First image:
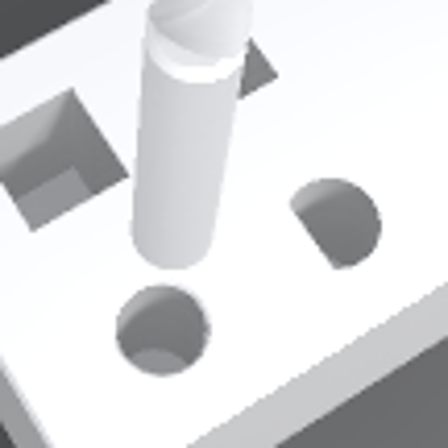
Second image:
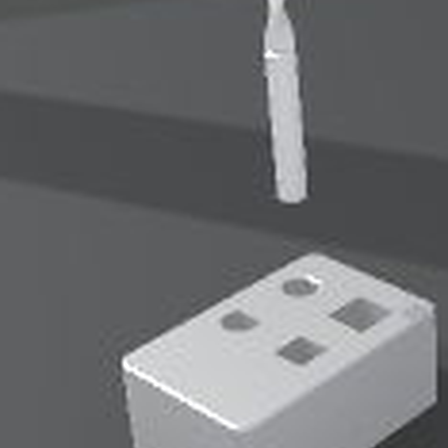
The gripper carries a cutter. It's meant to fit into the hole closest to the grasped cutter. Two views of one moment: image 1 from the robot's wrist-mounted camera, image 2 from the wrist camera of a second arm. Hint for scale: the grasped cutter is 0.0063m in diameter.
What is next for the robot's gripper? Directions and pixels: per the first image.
It's lined up and straight, so guide it straight in.
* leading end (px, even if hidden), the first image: (171, 233)
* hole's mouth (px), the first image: (161, 327)
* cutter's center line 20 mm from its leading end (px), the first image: (184, 127)
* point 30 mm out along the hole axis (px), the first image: (173, 198)
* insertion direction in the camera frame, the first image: [0.00, 0.53, 0.85]
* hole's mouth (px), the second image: (300, 286)
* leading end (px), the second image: (292, 197)
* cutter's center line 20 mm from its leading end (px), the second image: (285, 113)
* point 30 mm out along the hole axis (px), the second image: (291, 167)
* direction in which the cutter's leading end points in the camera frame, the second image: [0.05, 0.88, 0.47]
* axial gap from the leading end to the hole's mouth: 0.023 m
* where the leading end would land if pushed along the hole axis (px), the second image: (299, 286)
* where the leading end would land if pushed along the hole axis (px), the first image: (162, 326)
